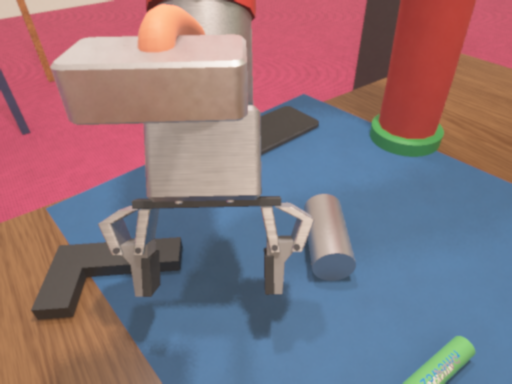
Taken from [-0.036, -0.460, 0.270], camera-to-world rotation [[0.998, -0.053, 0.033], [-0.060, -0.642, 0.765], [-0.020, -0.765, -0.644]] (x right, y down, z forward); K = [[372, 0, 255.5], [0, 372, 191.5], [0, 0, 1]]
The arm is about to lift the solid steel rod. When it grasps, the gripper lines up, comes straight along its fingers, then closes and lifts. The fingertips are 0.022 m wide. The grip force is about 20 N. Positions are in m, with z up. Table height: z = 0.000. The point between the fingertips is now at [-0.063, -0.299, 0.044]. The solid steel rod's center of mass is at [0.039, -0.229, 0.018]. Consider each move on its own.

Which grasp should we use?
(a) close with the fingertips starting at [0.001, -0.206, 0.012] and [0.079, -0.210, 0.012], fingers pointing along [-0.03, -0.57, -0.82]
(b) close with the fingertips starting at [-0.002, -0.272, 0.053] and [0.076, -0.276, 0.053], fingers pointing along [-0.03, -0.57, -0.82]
(a)

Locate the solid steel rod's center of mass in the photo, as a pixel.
[327, 235]

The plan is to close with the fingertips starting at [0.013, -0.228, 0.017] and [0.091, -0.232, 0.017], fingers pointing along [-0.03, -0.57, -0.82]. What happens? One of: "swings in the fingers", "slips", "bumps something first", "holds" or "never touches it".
holds

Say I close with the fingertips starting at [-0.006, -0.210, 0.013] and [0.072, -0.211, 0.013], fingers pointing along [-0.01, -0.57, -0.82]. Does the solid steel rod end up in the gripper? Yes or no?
Yes

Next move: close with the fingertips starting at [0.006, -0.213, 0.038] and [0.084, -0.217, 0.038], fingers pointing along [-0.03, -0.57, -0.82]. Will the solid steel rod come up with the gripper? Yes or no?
No

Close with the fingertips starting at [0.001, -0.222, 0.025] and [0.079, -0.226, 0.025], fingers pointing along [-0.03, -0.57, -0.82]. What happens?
It's held firmly, and lifts cleanly.
